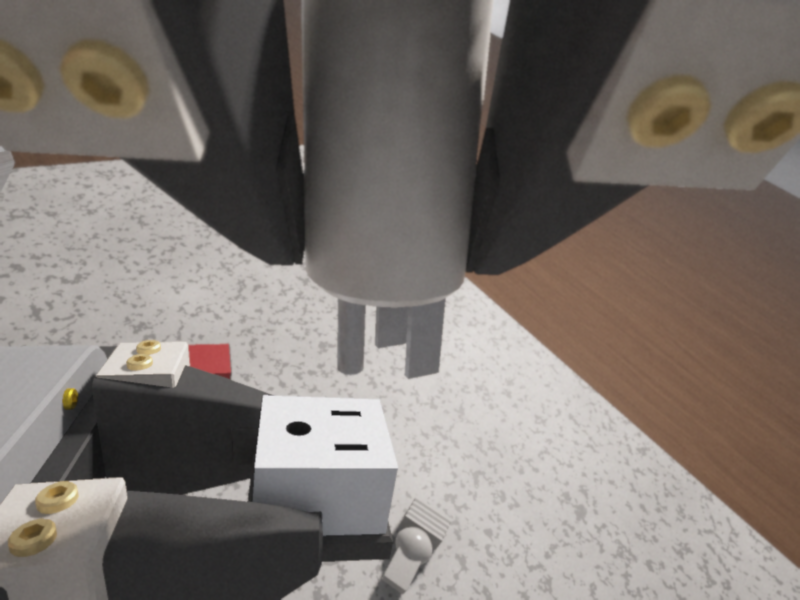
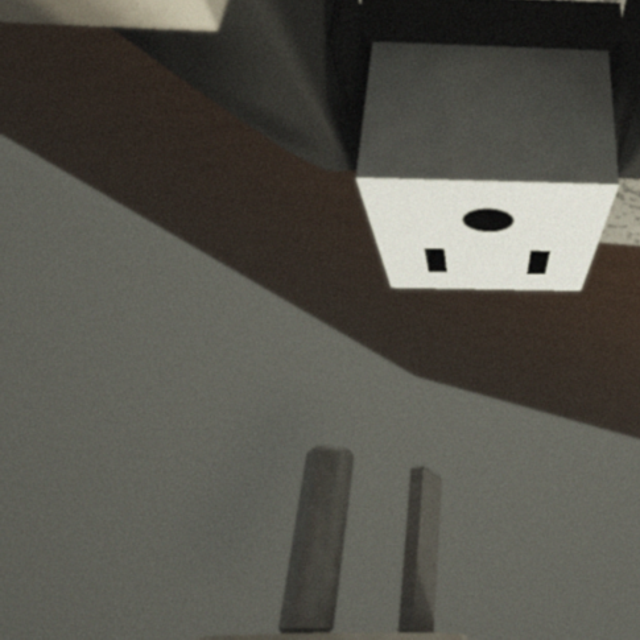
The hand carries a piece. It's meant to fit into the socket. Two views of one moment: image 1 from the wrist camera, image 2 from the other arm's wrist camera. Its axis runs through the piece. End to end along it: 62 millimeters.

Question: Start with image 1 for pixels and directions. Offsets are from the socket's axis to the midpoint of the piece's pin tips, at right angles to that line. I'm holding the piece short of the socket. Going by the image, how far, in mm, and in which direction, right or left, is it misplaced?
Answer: 9.0 mm, right

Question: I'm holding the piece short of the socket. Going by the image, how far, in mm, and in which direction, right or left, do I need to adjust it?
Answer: 9.0 mm, left

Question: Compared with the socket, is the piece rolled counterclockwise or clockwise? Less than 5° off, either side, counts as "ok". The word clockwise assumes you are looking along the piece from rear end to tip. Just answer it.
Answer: counterclockwise

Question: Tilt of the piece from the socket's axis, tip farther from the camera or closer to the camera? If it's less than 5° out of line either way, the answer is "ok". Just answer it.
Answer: ok

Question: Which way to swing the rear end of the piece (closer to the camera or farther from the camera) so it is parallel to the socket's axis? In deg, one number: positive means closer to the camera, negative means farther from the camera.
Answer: -1

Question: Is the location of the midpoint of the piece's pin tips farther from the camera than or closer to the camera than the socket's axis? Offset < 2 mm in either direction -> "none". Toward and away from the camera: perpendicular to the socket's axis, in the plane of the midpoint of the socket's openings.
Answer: closer

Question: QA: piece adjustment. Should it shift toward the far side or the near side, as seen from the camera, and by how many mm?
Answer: Far side, 12.6 mm

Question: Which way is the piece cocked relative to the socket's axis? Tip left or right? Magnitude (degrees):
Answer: 6° right

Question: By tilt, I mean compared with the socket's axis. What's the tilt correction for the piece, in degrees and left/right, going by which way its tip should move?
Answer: 6° left
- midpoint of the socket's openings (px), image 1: [325, 428]
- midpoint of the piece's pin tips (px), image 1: [380, 364]
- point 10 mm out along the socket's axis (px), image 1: [330, 389]
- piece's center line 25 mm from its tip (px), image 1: [386, 230]
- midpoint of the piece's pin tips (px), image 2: [356, 463]
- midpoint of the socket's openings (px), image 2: [487, 243]
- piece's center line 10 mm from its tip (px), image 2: [344, 564]
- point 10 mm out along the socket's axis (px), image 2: [486, 324]
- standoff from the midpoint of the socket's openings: 23.9 mm
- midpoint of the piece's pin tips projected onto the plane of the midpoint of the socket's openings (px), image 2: [376, 265]
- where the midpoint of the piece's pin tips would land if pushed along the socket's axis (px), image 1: [363, 471]
